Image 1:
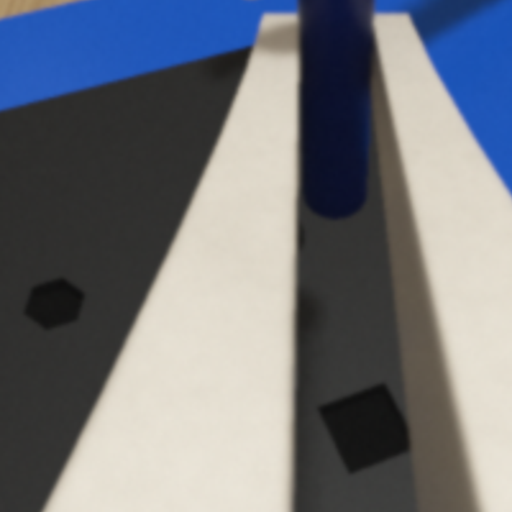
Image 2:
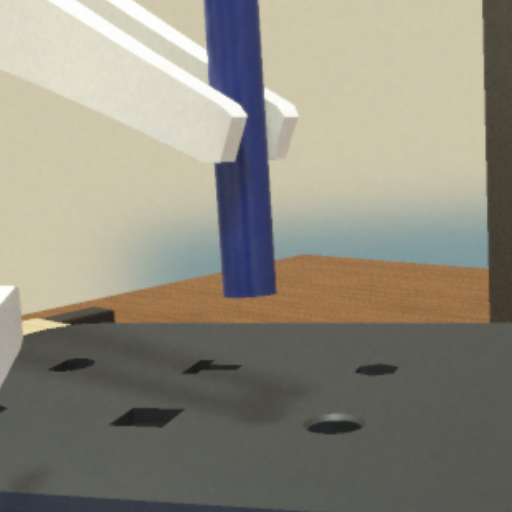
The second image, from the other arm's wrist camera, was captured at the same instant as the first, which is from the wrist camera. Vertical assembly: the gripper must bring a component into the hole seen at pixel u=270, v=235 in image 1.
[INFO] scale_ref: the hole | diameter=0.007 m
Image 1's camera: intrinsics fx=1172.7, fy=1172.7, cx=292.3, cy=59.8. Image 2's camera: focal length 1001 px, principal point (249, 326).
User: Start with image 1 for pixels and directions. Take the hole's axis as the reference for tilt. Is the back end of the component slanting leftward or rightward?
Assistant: It slants leftward.
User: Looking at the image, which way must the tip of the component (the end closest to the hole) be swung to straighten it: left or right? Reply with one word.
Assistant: left
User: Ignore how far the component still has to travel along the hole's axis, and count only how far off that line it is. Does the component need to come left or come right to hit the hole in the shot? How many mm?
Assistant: Left, 6.8 mm
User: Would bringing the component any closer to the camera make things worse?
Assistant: Yes
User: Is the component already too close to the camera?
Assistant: Yes
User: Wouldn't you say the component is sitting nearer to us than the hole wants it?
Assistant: Yes
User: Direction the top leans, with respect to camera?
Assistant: Toward the camera.
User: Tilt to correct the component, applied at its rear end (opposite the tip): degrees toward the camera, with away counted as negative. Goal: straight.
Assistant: -4°
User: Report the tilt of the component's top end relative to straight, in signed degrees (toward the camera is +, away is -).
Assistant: +4°
